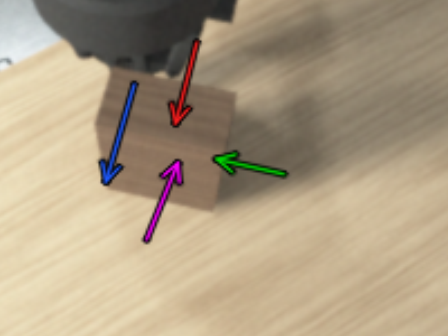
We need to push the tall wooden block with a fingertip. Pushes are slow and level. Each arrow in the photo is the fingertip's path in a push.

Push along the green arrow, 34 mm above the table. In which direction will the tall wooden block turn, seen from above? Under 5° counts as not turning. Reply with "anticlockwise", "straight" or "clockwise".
straight
